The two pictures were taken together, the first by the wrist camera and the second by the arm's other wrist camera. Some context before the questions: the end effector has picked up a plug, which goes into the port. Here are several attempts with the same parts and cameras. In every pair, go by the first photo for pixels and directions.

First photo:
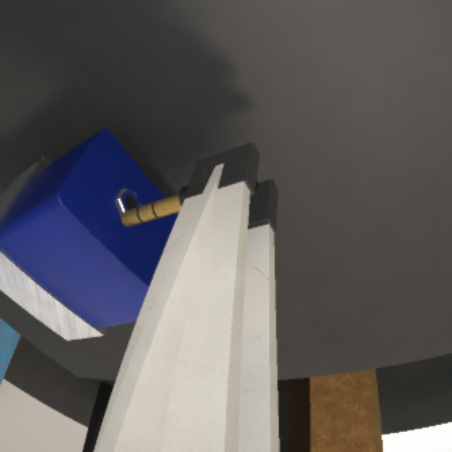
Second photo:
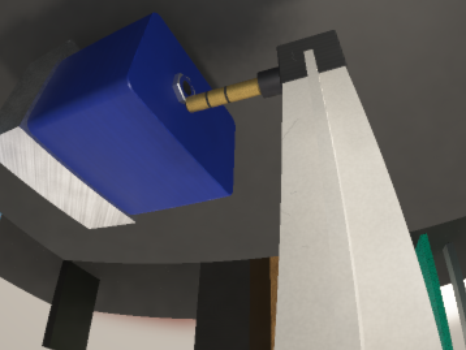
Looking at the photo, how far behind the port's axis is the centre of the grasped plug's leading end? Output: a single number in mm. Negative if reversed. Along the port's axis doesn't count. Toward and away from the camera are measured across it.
-10
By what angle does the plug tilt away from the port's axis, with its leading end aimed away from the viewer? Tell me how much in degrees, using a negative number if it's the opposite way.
-2
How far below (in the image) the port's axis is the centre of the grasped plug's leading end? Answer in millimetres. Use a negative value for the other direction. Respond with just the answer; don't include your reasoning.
5
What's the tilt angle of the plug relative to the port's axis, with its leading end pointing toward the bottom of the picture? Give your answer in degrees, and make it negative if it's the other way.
-4
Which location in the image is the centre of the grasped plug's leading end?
(124, 219)
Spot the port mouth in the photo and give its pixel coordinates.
(130, 202)

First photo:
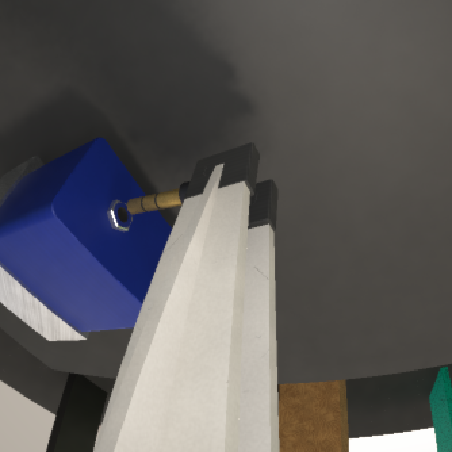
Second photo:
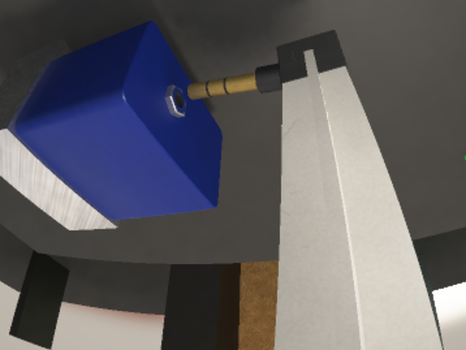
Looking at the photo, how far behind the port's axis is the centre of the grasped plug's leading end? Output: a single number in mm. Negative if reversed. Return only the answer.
0
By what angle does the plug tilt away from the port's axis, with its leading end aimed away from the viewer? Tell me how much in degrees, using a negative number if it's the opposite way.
8
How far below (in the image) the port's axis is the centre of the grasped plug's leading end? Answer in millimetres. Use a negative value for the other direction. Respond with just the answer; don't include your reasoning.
-2
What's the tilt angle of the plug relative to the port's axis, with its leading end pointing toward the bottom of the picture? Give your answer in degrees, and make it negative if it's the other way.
-5
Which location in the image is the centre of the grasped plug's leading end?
(130, 207)
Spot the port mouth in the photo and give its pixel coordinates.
(122, 214)

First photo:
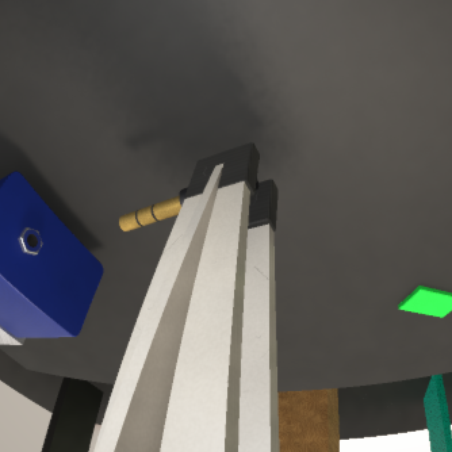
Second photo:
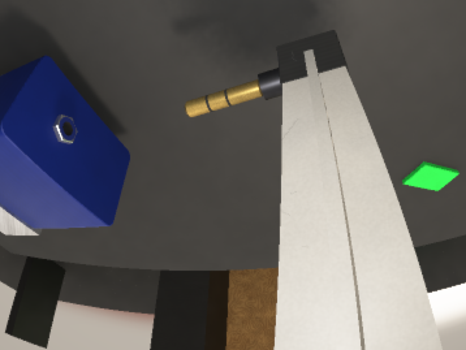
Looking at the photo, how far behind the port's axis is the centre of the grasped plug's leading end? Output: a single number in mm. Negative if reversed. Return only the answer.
1
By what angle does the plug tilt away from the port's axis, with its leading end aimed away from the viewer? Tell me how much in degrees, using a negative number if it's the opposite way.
-3
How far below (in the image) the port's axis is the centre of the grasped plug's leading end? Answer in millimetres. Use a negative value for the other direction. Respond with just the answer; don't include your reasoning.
5
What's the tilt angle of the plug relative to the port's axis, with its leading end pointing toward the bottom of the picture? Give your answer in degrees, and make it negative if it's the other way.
2
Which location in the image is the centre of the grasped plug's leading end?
(122, 224)
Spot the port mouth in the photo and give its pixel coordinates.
(32, 240)

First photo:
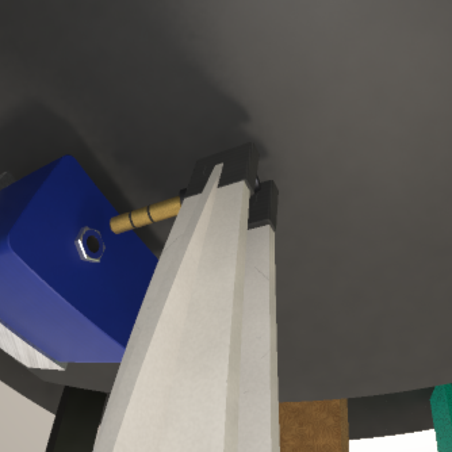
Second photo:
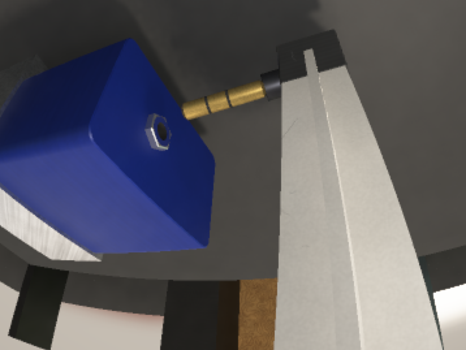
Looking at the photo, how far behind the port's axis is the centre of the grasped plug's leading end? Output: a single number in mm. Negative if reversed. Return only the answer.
5
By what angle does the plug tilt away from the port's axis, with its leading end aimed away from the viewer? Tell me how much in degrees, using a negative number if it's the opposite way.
-13
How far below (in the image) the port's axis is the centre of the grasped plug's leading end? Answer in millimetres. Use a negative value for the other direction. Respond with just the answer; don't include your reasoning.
-4
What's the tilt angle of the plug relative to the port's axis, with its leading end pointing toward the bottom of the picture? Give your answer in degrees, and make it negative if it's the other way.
1
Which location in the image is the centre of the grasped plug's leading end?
(112, 226)
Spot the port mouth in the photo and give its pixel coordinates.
(92, 244)
